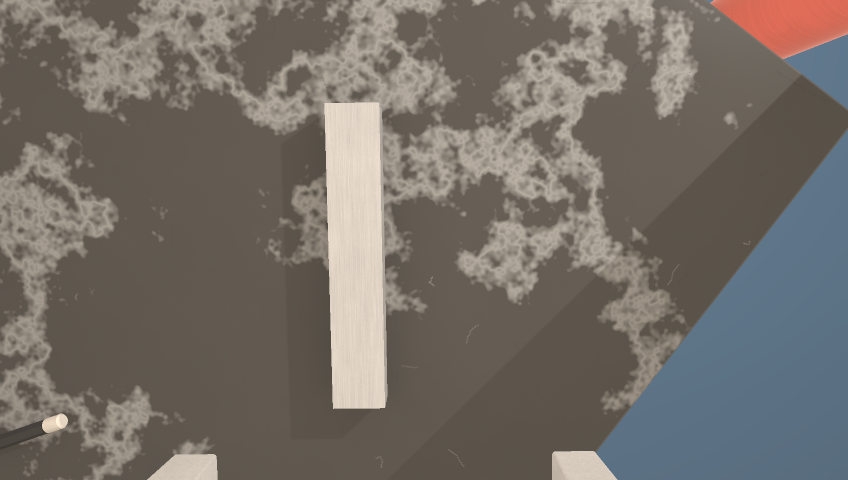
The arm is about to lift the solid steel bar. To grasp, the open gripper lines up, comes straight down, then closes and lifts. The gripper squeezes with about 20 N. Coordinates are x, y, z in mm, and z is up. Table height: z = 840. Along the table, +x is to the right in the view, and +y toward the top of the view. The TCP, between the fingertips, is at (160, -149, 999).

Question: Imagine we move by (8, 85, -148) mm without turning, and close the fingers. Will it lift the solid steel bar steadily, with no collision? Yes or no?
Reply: No

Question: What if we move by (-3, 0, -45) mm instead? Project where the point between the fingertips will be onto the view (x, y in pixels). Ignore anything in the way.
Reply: (387, 398)

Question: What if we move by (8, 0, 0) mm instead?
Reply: (419, 475)
